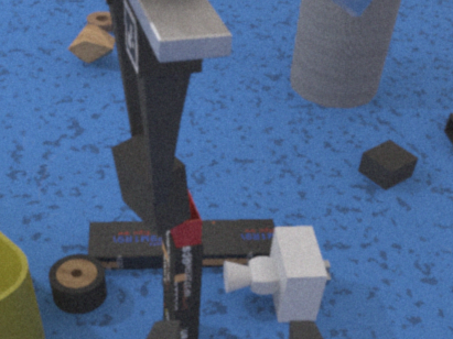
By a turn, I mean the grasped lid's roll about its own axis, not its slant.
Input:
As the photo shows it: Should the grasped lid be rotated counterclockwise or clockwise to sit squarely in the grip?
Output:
clockwise
